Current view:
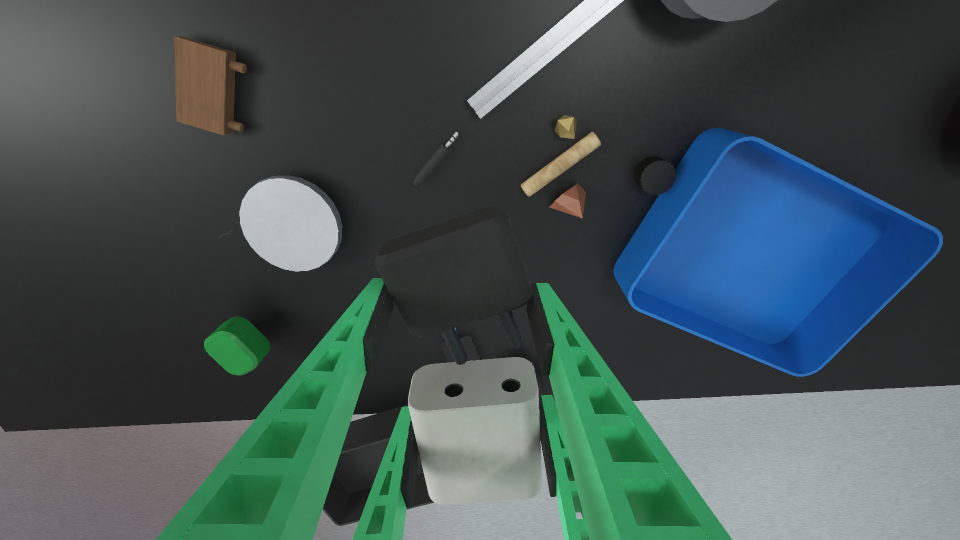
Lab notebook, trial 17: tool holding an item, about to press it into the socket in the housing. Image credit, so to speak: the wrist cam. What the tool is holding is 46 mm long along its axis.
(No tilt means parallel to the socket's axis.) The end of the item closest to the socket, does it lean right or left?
It leans right.

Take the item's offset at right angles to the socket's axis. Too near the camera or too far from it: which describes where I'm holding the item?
Too far from it.

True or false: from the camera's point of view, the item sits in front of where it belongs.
False

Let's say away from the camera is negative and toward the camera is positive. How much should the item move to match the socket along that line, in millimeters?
+3.9 mm

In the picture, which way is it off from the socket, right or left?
right

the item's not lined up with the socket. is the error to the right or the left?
to the right
